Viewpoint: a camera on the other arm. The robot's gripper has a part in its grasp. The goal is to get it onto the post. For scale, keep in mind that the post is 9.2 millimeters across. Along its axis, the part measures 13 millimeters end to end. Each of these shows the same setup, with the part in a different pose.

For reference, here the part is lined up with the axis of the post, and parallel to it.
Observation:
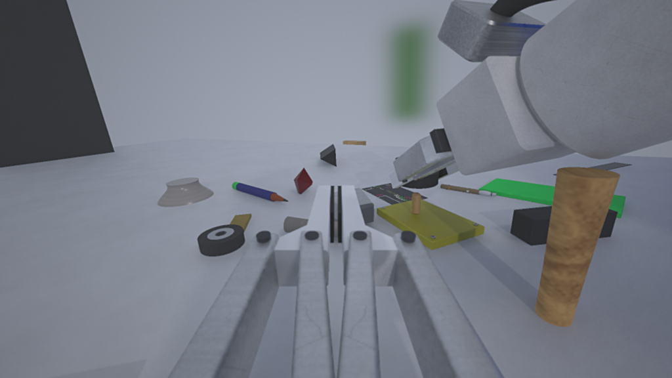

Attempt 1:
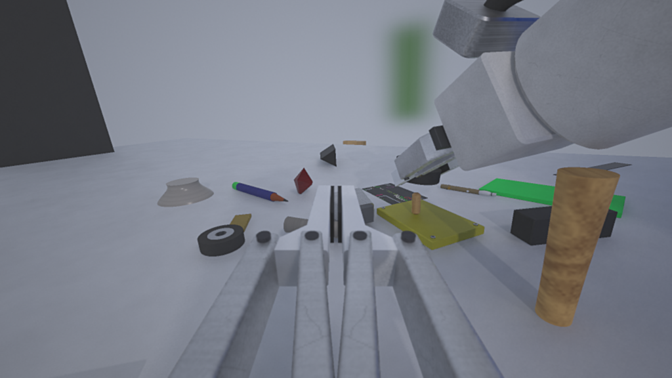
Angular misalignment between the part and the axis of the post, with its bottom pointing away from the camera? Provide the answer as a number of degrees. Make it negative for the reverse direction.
-3
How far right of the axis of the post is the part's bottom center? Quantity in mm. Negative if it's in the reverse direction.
1
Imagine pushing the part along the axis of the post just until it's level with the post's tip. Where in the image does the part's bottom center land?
(417, 192)
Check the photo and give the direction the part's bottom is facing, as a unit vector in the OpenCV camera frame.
[-0.06, 0.95, 0.29]
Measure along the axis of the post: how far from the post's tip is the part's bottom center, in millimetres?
14 mm

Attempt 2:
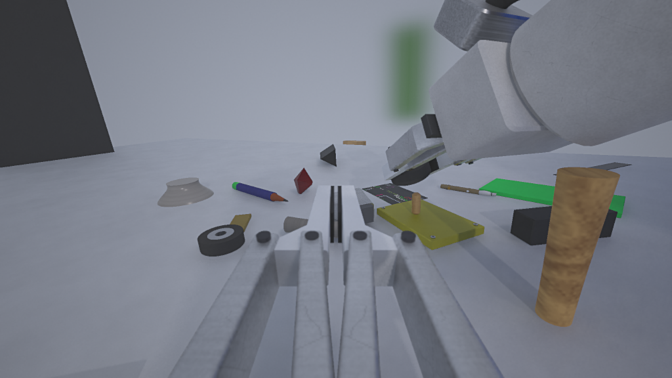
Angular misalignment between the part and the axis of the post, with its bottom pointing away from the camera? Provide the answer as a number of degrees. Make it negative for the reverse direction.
12
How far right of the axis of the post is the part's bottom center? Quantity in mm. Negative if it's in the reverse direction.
-6
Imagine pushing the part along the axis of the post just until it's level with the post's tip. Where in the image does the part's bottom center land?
(410, 192)
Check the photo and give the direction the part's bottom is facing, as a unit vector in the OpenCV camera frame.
[0.39, 0.84, 0.38]
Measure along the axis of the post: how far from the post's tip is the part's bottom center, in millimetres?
18 mm

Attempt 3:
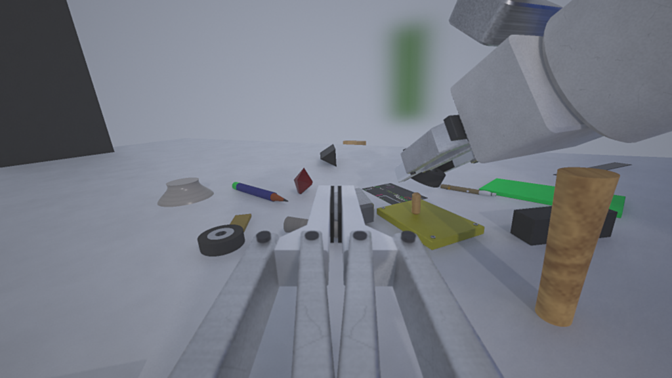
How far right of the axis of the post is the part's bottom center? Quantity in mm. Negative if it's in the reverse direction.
3
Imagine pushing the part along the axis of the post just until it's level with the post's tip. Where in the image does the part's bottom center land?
(419, 194)
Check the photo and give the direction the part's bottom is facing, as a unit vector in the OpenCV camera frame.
[-0.34, 0.85, 0.39]
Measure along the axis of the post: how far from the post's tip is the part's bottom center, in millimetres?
18 mm

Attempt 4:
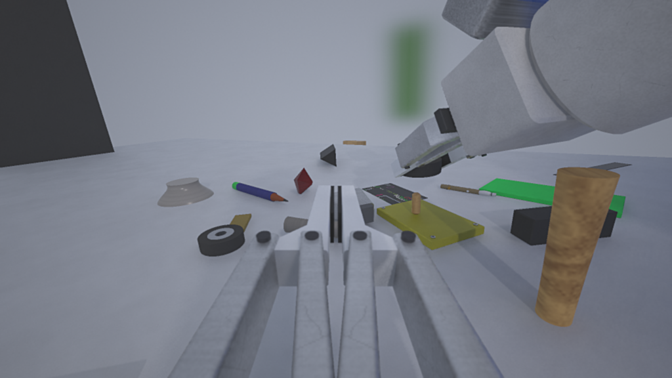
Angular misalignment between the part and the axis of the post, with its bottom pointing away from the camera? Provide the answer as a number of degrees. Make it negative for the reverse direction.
2
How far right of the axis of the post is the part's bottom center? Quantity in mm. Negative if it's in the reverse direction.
2
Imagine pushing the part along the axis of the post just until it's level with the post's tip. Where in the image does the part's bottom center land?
(418, 193)
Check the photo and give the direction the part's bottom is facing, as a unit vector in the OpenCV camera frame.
[0.11, 0.94, 0.32]
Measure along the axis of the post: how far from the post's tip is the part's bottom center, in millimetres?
23 mm

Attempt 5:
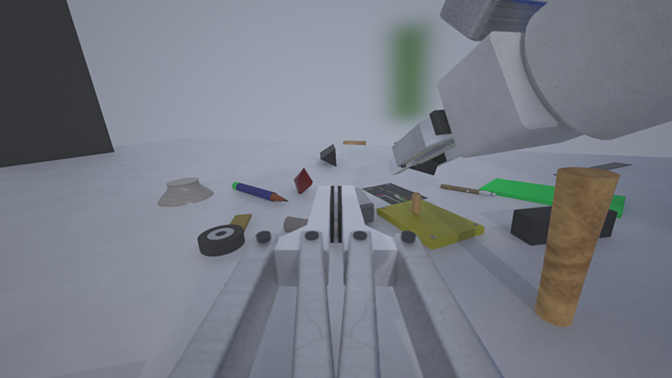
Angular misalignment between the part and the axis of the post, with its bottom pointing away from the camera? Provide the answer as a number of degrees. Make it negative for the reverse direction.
-14
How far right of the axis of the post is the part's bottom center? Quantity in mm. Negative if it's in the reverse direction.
-4
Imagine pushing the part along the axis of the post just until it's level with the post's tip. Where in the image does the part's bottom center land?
(412, 193)
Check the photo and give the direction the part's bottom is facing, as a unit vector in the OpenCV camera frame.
[-0.27, 0.95, 0.15]
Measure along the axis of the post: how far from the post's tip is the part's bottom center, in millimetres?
26 mm

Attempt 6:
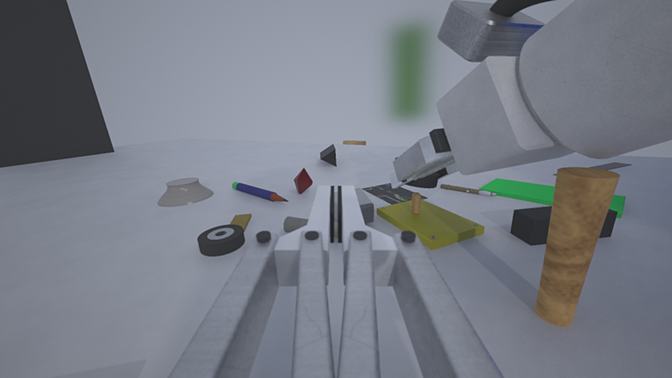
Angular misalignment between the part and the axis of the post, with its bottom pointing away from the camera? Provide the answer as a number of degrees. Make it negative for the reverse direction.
-6
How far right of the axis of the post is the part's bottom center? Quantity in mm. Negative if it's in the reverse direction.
-1
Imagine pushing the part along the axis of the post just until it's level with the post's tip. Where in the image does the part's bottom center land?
(415, 193)
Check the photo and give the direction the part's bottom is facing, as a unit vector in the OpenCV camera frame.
[-0.12, 0.96, 0.25]
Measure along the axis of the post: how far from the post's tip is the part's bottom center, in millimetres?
11 mm
